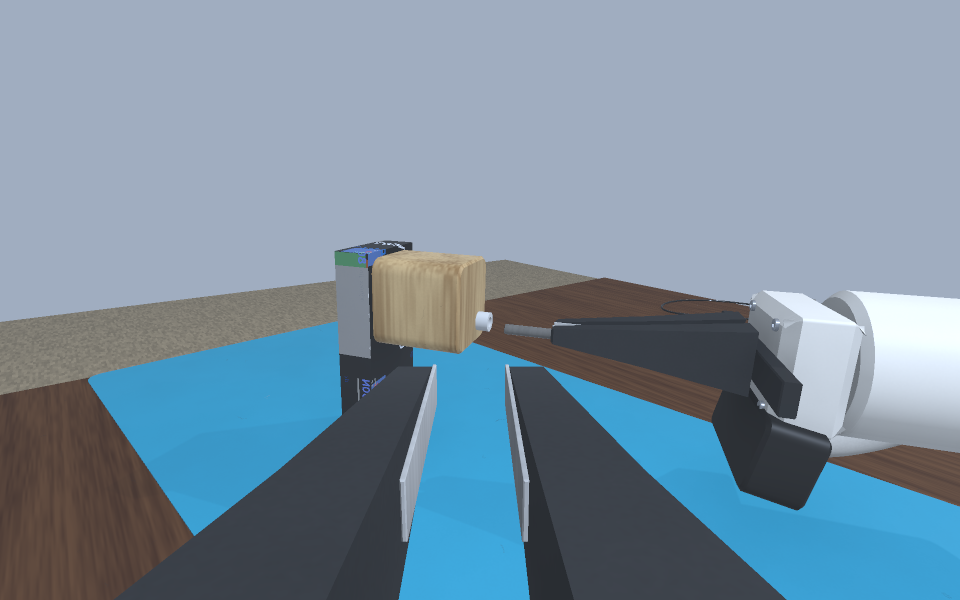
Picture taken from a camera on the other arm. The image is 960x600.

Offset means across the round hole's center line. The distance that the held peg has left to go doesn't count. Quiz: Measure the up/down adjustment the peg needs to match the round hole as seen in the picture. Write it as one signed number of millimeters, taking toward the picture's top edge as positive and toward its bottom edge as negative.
+2.5 mm

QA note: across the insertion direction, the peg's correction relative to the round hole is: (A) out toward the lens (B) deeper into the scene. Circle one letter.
B
